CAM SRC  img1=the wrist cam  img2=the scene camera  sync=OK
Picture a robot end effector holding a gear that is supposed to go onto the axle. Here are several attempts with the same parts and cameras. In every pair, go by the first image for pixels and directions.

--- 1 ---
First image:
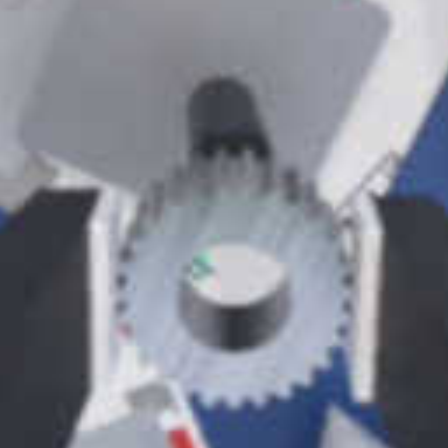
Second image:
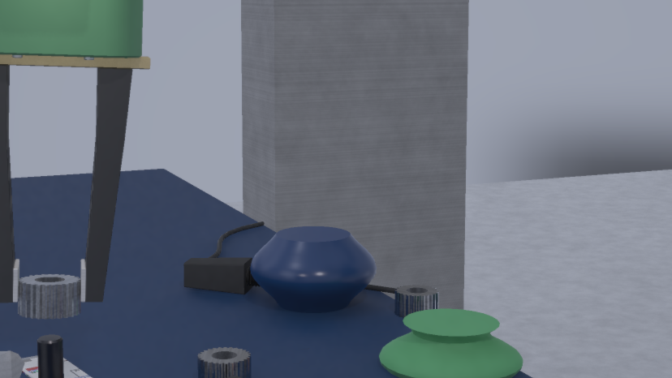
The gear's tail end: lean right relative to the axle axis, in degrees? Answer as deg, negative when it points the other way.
-2
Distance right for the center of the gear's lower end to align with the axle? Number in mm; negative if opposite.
0.2
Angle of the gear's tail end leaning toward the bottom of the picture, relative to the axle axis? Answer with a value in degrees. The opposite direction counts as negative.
4
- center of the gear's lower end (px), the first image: (234, 254)

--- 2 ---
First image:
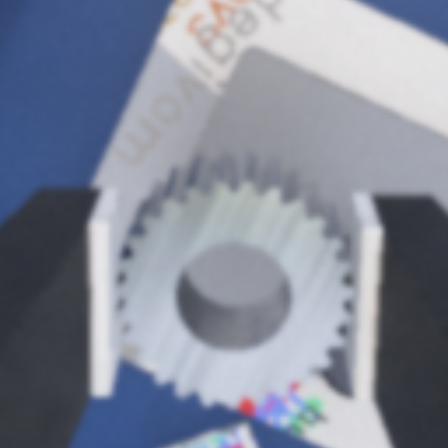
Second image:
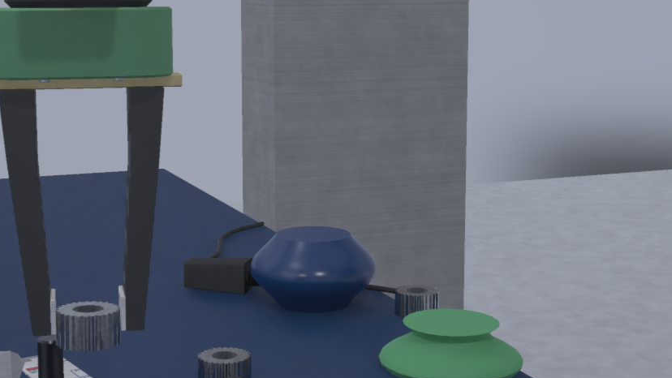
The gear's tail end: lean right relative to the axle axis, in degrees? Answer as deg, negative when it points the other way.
-1
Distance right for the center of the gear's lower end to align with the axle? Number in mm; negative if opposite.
16.2
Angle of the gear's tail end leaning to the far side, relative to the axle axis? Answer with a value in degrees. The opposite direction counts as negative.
2
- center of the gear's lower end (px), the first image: (236, 256)
